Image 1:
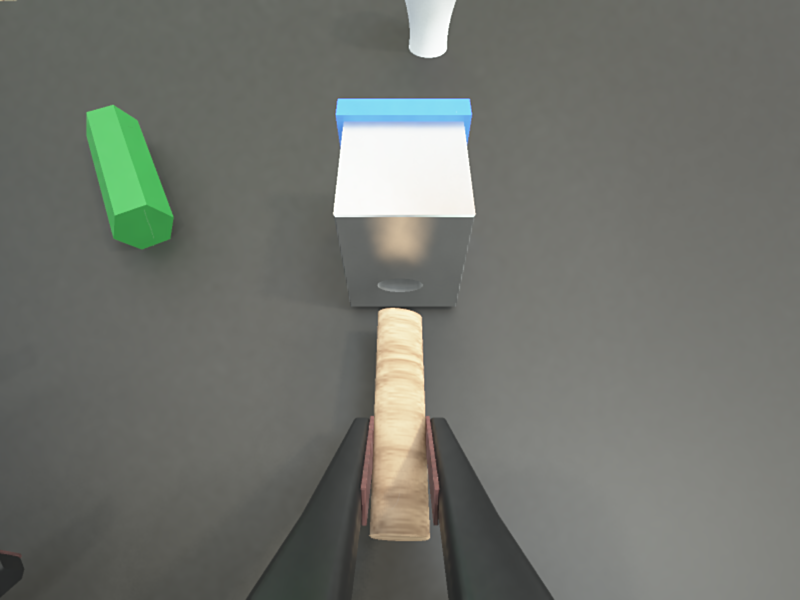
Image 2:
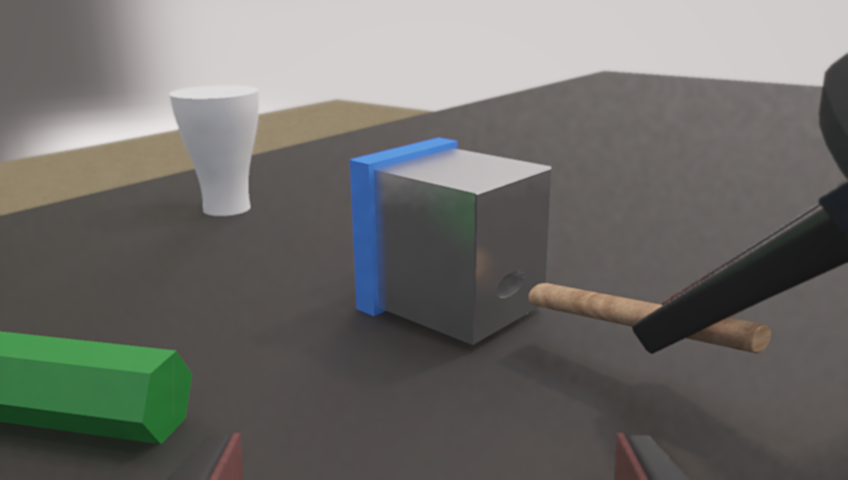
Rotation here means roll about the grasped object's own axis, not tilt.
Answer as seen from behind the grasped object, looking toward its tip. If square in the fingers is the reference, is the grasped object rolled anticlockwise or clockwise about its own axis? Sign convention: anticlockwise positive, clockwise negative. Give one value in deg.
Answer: -14

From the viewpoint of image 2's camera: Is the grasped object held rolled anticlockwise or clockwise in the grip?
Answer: Clockwise
